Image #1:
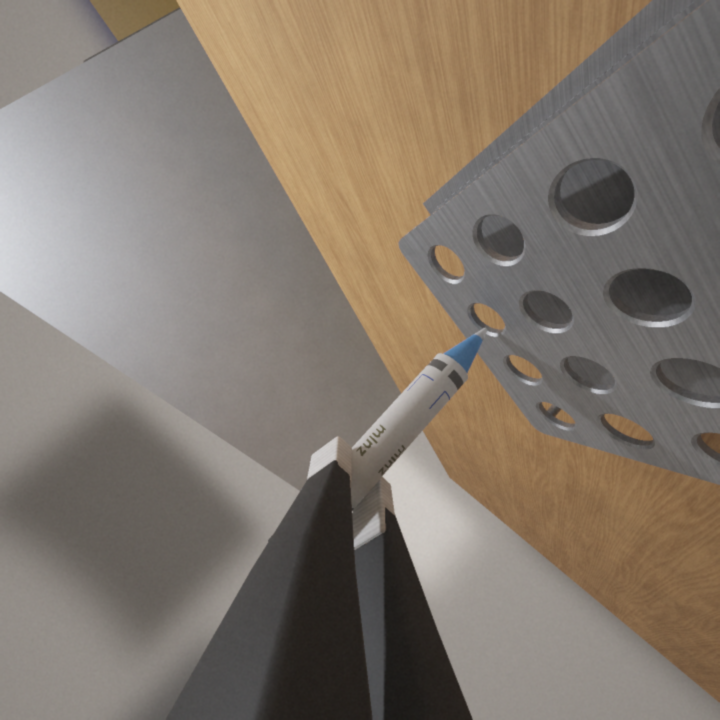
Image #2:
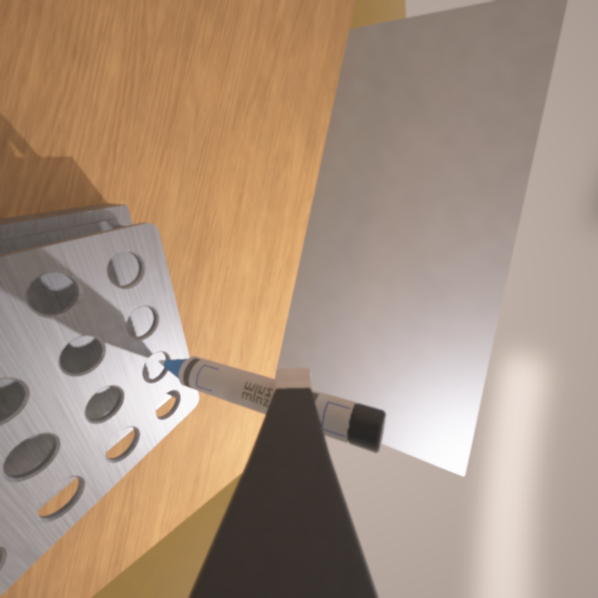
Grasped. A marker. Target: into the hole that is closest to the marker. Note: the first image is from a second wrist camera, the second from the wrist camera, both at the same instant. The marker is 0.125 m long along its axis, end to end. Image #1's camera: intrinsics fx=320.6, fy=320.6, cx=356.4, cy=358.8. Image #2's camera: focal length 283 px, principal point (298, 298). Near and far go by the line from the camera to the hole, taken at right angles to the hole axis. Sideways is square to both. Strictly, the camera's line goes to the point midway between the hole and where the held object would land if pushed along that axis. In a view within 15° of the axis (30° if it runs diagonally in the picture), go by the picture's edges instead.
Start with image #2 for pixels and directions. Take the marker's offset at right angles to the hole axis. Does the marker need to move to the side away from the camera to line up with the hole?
Yes

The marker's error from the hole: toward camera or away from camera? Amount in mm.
Toward camera, 2 mm.

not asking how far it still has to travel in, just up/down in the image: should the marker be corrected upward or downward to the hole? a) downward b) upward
a

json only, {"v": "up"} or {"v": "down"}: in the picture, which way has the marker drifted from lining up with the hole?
{"v": "up"}

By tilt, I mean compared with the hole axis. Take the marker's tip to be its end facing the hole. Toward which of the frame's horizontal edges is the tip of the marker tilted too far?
Toward the bottom edge
